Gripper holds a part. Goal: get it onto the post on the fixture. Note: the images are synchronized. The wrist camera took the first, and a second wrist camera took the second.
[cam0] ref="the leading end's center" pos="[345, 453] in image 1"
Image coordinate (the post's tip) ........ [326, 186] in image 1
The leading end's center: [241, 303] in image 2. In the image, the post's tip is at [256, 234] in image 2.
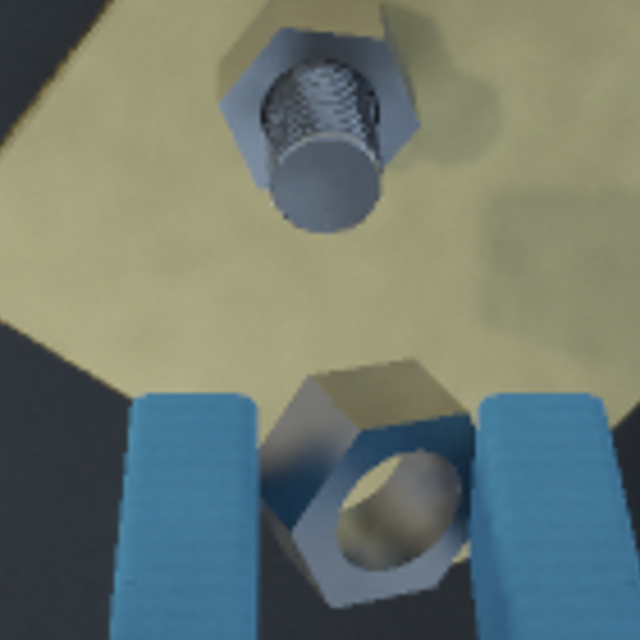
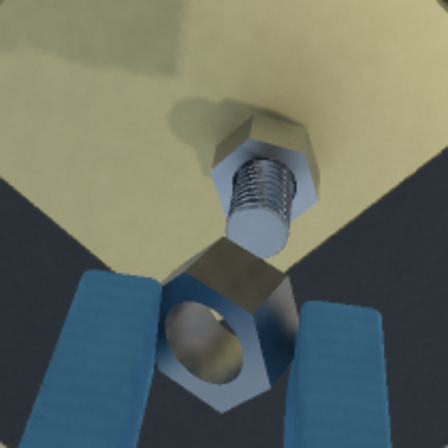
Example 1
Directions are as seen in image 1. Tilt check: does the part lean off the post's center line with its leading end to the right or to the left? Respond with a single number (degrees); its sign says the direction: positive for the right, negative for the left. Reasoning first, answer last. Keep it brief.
Leading end at [345, 453]
10 mm back along its center line: [409, 523]
If it were straight, that would be at [353, 533]
The difference has a component of 56.9 px to the right
At about 13.47 px/mm, that's 56.9 / 13.47 = 4.2 mm
Its back end leans asin(4.2 / 10) = 25° that way, so its leading end points to the left
Final answer: -25
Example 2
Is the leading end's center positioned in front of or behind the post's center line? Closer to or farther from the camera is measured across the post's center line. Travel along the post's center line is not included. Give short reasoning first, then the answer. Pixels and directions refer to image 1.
Image 1: leading end at [345, 453], post at [326, 186]
Image 2: leading end at [241, 303], post at [256, 234]
Let g be the gap along the axis, d the offset away from image 1's camera, and s the offset to the right in image 1
s ≈ -0.5 mm
In image 1 it looks 20.6 mm out along the axis: 0.48 g + 0.88 d = 20.6
In image 2 it looks 8.4 mm out along the axis: 0.59 g - 0.8 d + 0.09 s = 8.4
Solving: g = 26.5 mm, d = 9.0 mm
Final answer: Behind
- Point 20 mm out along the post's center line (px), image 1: [339, 312]
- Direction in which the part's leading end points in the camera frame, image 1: [-0.45, -0.55, 0.70]
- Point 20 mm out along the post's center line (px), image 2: [242, 324]
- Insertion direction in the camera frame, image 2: [0.08, -0.37, 0.93]
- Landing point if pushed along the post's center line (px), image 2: [261, 184]
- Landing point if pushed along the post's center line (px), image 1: [329, 276]
